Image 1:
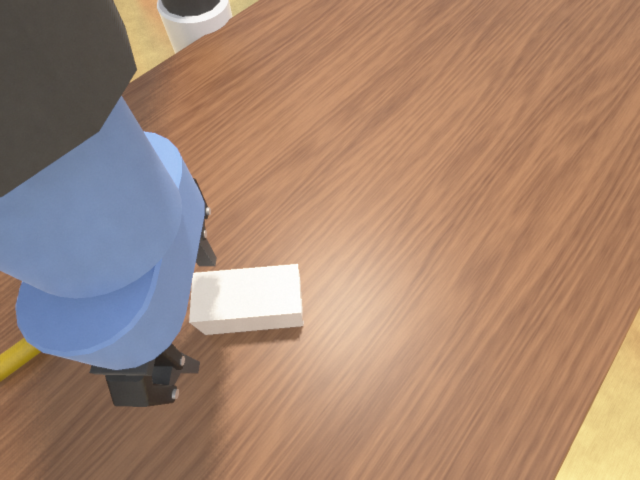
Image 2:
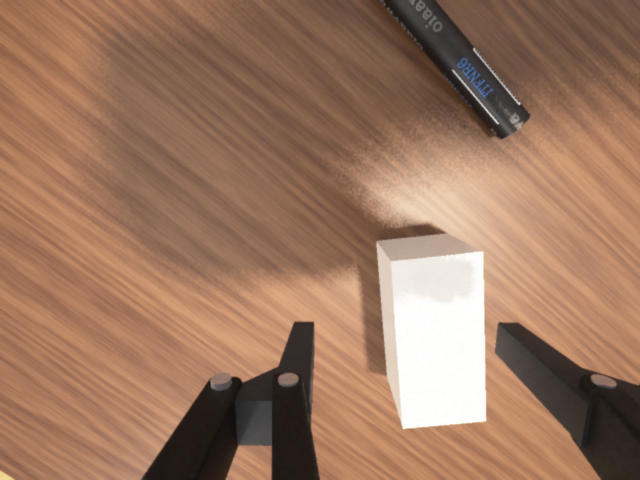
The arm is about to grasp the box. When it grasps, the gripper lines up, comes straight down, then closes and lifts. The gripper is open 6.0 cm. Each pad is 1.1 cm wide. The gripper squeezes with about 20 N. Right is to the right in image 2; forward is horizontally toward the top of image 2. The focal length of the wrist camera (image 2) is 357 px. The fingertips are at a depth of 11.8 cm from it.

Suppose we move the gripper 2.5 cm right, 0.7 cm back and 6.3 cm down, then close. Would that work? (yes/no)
yes

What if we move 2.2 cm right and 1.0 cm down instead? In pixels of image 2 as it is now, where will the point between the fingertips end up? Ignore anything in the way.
(458, 324)

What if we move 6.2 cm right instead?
(594, 338)

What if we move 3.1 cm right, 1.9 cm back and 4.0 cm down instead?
(452, 335)

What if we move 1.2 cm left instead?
(370, 337)

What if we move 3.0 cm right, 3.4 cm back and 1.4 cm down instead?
(470, 402)

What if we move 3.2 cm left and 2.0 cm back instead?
(309, 390)

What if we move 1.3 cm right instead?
(443, 337)

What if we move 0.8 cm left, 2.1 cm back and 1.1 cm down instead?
(374, 376)
